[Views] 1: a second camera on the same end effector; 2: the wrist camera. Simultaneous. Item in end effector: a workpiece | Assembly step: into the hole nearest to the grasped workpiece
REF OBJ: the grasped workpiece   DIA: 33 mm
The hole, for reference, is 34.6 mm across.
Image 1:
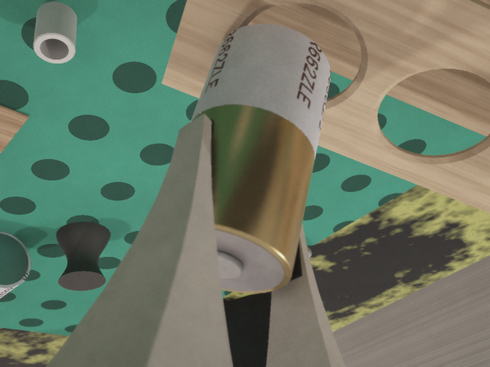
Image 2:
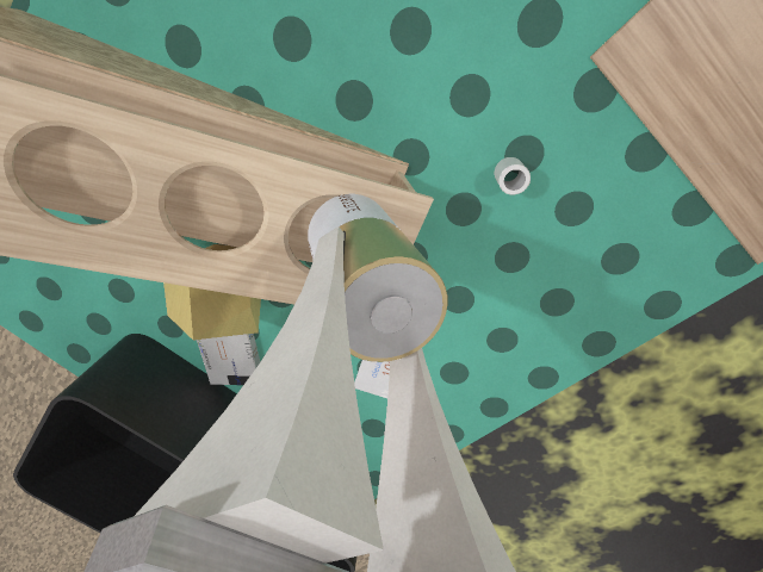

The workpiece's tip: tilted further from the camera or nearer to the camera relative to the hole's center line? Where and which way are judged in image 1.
Nearer
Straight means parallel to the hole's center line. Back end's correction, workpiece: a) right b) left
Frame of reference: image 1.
a
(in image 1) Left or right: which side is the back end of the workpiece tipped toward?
Left
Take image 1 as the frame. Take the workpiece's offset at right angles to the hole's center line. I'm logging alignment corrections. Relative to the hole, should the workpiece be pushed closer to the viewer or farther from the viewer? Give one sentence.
It should be pushed closer to the viewer.
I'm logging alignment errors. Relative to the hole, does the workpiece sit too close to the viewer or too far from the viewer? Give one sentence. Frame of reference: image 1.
It sits too far from the viewer.
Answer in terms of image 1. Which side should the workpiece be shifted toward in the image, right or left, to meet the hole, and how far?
Right, 6.5 mm
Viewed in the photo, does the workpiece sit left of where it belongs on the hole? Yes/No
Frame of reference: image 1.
Yes
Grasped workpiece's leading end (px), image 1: (272, 70)
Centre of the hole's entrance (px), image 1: (298, 61)
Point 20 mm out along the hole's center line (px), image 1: (289, 108)
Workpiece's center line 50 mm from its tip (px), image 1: (230, 219)
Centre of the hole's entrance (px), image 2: (332, 239)
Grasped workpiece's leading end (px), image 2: (349, 234)
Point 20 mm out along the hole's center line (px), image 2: (337, 265)
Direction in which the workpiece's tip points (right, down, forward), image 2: [-0.23, -0.45, 0.87]
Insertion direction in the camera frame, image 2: [-0.18, -0.55, 0.81]
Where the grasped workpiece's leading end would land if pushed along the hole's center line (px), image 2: (348, 232)
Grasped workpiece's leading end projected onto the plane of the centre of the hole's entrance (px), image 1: (273, 65)
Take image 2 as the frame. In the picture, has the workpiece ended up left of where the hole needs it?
No
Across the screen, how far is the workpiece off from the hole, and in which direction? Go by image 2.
7.2 mm to the right
